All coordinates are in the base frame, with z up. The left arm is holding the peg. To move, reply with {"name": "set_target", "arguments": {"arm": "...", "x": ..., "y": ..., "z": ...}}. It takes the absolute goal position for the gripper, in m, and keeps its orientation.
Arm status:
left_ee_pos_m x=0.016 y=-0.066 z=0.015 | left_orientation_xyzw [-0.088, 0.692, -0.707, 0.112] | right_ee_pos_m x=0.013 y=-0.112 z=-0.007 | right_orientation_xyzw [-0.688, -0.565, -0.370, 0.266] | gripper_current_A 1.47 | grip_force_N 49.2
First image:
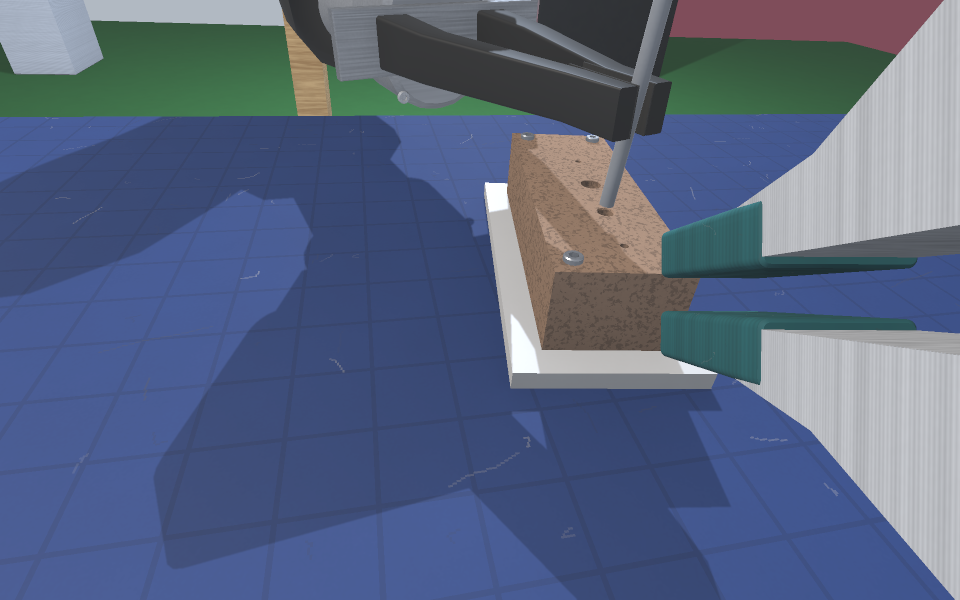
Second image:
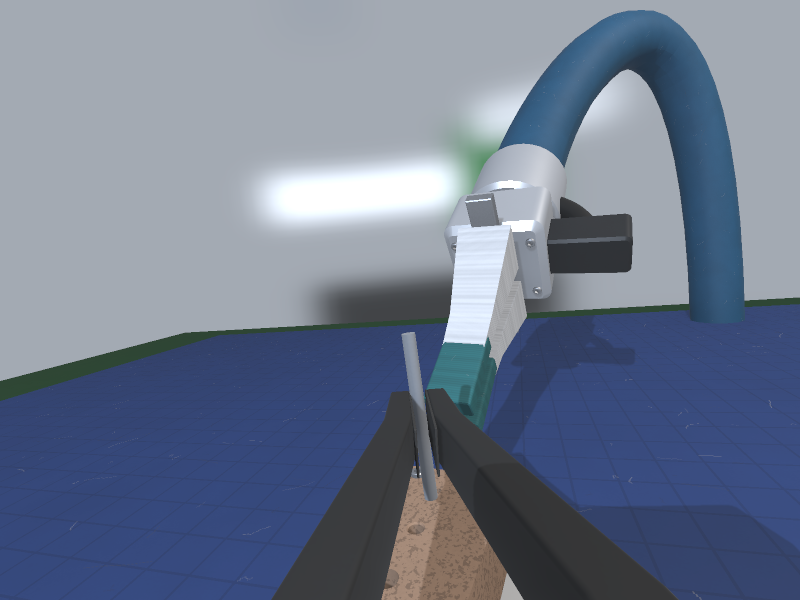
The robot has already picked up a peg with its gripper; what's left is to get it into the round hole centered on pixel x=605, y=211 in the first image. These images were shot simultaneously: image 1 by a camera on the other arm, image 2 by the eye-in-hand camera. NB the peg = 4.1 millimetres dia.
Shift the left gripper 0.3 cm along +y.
{"name": "set_target", "arguments": {"arm": "left", "x": 0.016, "y": -0.063, "z": 0.015}}
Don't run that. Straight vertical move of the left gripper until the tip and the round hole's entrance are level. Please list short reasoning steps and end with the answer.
Now at x=0.016 y=-0.066 z=0.015
Move by x=0.000 y=0.000 z=-0.006
x: 0.016 + 0.000 = 0.016
y: -0.066 + 0.000 = -0.066
z: 0.015 - 0.006 = 0.009
=> {"name": "set_target", "arguments": {"arm": "left", "x": 0.016, "y": -0.066, "z": 0.009}}
